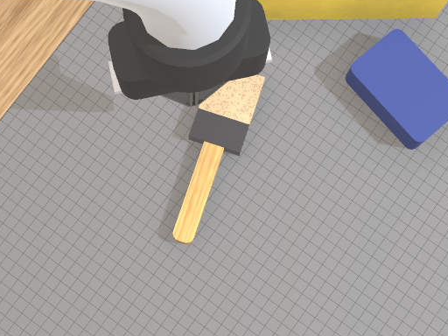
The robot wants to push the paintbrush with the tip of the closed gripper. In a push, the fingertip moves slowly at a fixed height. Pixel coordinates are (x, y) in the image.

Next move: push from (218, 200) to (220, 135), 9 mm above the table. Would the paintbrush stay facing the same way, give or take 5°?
Yes.
